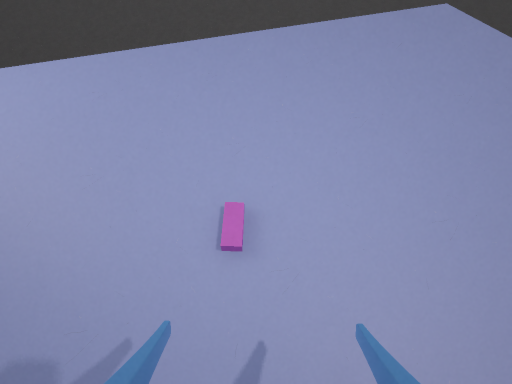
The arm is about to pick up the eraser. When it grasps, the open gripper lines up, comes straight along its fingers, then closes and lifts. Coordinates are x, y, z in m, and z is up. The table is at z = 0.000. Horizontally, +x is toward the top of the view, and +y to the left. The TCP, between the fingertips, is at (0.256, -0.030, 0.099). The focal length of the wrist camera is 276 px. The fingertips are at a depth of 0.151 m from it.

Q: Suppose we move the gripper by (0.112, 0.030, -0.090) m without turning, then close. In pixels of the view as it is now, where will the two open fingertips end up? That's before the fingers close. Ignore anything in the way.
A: (183, 229) and (279, 230)

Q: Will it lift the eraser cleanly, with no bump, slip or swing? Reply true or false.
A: true

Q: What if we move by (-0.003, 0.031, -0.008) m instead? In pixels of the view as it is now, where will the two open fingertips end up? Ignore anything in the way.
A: (117, 336) and (296, 338)

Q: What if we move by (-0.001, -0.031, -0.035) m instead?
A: (232, 340) and (389, 343)
